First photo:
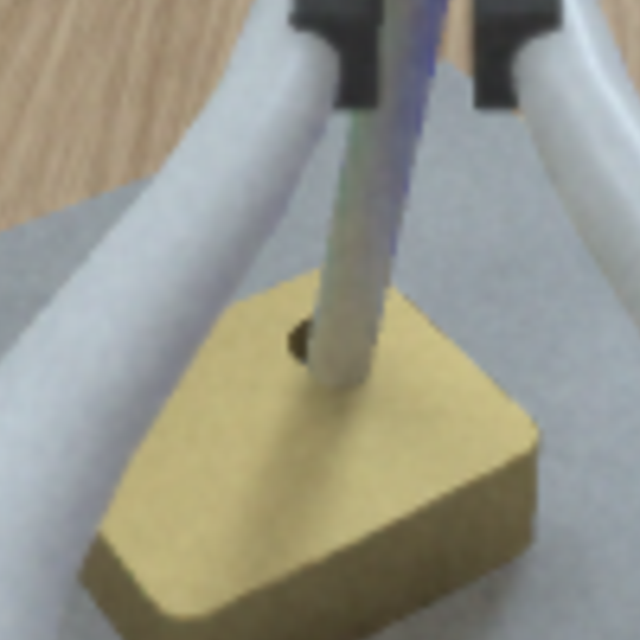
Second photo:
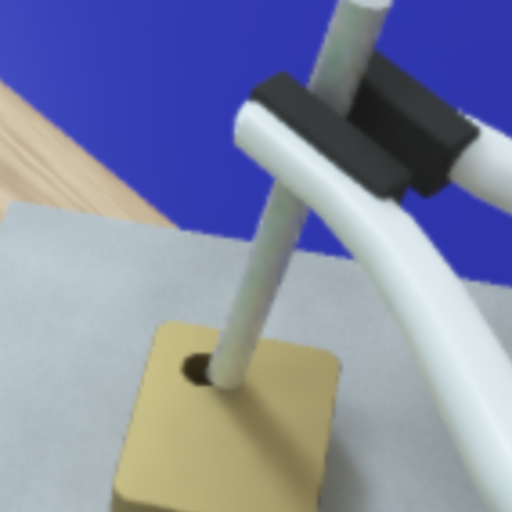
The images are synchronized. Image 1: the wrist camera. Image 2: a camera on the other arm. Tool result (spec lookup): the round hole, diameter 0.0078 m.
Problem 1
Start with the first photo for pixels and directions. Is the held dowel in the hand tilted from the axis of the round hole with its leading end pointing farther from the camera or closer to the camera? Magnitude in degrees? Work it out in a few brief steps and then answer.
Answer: If it were straight, the held dowel would be seen about 45° from end-on
It's seen about 45° from end-on
Its top leans 45 - 45 = 0°
Answer: 0°
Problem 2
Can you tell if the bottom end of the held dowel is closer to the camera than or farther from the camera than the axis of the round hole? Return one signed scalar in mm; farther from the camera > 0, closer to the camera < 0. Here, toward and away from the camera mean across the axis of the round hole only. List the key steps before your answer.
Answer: The first photo: leading end at [338, 364], round hole at [326, 342]
The second photo: leading end at [224, 376], round hole at [203, 369]
Let g be the gap along the axis, d the offset away from the first photo's camera, and s the offset to the right in the first photo
s ≈ 1.0 mm
In the first photo it looks -2.3 mm out along the axis: 0.72 g + 0.7 d = -2.3
In the second photo it looks 3.9 mm across the axis (right is positive): -0.84 d + 0.55 s = 3.9
Solving: g = 0.7 mm, d = -4.0 mm
Answer: -4.0
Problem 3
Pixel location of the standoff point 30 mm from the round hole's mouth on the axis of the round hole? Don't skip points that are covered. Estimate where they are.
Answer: [316, 101]
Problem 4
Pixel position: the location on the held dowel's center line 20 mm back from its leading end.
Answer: [368, 212]
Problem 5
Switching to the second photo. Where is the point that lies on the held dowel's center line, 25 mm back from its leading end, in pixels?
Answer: [266, 263]
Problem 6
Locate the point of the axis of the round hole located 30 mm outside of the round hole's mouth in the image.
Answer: [228, 243]
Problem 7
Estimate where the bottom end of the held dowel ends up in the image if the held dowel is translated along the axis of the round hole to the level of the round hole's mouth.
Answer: [224, 378]
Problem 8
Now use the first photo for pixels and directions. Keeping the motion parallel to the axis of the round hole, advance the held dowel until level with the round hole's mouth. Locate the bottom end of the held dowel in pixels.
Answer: [338, 369]
